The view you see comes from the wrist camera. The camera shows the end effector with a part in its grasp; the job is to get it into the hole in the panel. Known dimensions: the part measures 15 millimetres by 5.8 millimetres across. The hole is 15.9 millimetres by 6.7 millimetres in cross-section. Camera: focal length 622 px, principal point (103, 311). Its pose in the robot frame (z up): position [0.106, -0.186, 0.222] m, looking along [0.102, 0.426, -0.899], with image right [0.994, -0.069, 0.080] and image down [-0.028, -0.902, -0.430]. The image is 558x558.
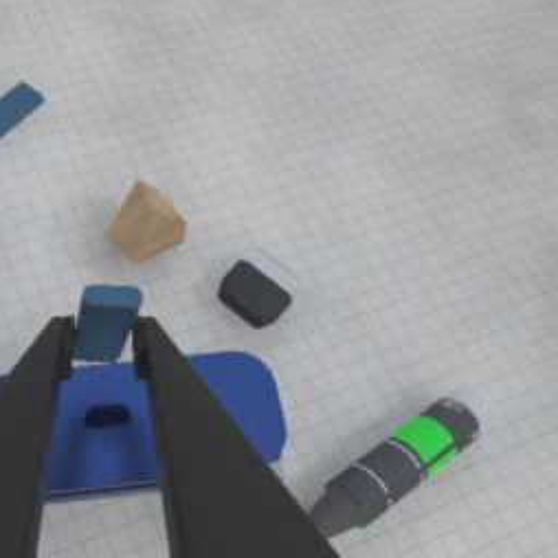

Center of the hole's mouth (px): (106, 416)
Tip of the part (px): (95, 353)
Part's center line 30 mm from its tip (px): (109, 308)
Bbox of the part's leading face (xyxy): [70, 343, 120, 362]
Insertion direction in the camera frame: [0.01, 0.42, 0.91]
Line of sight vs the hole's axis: 16°
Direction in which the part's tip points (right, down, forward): [-0.12, 0.43, 0.89]
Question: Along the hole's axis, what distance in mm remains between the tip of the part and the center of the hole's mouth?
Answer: Can't tell exactly at this size: about 17 to 39 mm. A closer look would settle it.
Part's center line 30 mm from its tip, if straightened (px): (93, 309)
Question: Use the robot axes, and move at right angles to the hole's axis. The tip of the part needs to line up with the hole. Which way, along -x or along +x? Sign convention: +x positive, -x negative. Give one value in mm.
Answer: +2
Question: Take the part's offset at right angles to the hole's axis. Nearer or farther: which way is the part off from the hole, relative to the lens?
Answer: Farther
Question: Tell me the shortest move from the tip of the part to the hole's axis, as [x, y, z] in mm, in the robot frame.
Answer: [2.5, -11.1, 0.2]
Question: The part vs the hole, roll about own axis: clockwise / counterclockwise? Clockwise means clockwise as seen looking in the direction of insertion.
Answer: Clockwise
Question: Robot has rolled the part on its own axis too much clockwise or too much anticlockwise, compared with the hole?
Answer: clockwise
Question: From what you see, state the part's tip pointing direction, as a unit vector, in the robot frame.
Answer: [-0.04, 0.00, -1.00]
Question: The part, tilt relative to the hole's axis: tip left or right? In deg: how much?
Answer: Left, 7°
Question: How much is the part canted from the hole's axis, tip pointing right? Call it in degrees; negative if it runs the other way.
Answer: -7
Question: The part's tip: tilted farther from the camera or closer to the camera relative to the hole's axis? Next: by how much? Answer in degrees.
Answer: Closer, 1°
